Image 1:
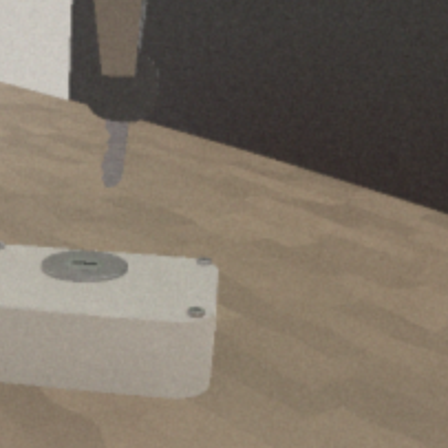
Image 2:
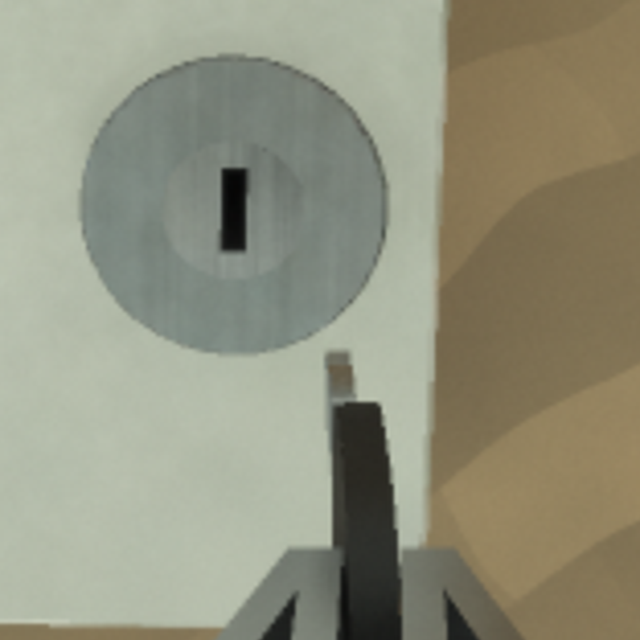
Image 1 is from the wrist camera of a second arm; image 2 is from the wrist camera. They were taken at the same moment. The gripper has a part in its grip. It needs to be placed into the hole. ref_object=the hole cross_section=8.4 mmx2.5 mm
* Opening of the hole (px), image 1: [84, 263]
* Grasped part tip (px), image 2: [336, 368]

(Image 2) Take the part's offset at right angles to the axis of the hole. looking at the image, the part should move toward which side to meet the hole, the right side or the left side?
the left side

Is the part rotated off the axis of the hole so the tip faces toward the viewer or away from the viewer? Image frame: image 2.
Toward

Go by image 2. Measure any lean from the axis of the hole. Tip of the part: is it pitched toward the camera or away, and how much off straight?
Toward, 4°
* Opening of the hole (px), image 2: [233, 210]
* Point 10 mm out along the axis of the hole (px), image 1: [84, 234]
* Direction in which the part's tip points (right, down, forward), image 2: [-0.08, -0.28, 0.96]
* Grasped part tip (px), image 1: [109, 187]
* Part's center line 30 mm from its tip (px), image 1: [120, 99]

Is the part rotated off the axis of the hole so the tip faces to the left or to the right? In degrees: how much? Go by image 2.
Left, 4°

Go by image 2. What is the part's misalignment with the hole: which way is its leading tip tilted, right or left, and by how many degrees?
Left, 4 degrees
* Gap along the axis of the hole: 24.3 mm
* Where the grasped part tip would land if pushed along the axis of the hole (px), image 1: [107, 255]

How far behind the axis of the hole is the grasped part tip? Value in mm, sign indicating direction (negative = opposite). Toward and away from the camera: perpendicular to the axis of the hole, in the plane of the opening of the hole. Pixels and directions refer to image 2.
+5.0
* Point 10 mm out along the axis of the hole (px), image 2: [225, 241]
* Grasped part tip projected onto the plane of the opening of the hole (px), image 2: [340, 275]

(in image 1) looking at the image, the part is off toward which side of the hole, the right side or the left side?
the right side

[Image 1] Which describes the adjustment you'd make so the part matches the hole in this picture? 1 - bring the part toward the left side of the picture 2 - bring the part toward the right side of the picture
1

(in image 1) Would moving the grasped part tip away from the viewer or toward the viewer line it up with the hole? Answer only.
Toward

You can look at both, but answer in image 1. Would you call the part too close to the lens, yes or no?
No
